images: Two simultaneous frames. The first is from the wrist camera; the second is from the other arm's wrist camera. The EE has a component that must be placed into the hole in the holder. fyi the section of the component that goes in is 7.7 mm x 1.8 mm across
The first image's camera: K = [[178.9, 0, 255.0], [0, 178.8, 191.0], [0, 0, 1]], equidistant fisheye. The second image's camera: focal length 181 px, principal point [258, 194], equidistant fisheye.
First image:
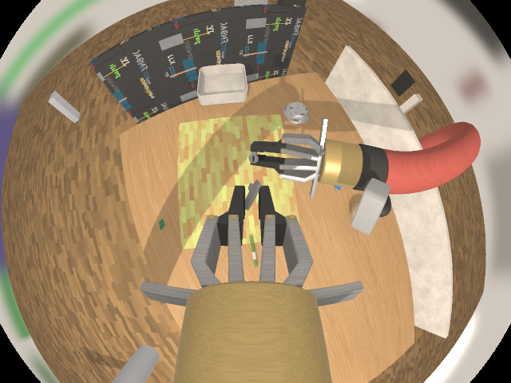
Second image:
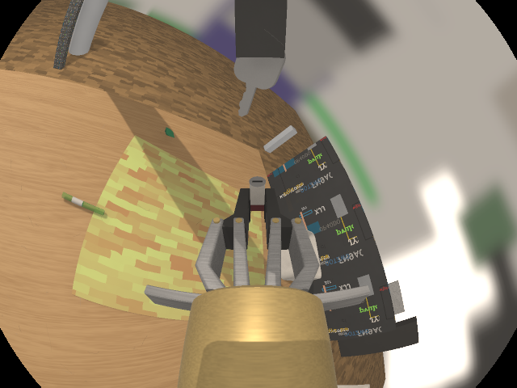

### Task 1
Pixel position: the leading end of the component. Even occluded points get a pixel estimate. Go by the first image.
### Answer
[249, 185]
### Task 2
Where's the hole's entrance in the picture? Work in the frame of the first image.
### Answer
[253, 158]
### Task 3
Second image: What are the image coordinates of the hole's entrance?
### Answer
[257, 181]
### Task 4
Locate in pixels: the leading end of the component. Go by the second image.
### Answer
[241, 115]
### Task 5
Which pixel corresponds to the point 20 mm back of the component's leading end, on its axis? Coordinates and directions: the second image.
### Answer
[249, 88]
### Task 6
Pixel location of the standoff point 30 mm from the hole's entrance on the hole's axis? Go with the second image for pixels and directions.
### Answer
[257, 148]
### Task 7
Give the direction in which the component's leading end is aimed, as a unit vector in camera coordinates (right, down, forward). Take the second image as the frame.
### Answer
[-0.31, 0.60, 0.74]
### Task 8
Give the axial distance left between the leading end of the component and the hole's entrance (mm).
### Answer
55
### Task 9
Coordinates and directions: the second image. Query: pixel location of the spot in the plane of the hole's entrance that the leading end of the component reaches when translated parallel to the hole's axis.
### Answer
[244, 180]
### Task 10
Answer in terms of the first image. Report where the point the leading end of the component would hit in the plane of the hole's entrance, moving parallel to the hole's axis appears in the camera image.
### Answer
[252, 165]
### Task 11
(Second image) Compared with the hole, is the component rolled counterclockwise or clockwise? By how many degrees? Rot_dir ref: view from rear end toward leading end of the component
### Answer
Can't tell exactly from this view: somewhere between 56.0° clockwise and 16.0° clockwise. A closer look or another angle would help.
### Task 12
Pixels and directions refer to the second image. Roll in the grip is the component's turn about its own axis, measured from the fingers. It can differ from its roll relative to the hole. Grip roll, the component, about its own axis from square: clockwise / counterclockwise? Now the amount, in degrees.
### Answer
Unclear from this view: probably between 36.0° clockwise and 4.0° counterclockwise. A closer look or another angle would help.
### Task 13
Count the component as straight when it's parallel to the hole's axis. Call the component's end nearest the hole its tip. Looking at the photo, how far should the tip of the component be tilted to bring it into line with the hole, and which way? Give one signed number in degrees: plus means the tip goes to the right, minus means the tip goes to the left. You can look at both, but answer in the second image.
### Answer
17.1°
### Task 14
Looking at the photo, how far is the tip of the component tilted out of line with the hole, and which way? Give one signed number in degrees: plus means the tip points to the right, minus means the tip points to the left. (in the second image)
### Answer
-17.1°
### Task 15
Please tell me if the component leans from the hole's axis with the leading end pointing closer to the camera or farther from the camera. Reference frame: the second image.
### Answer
farther
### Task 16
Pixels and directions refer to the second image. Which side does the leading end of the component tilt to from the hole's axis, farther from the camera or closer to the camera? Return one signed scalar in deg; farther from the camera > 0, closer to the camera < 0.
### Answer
9.0
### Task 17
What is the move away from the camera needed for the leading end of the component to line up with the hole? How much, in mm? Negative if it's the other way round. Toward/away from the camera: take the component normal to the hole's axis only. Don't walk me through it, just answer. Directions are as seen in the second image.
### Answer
-1
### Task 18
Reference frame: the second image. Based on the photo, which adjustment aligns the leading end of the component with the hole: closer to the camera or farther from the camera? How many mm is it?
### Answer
1 mm closer
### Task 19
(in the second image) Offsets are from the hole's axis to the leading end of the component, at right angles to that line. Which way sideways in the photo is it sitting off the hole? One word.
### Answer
left
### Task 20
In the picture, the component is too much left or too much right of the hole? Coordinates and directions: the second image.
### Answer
Too much left
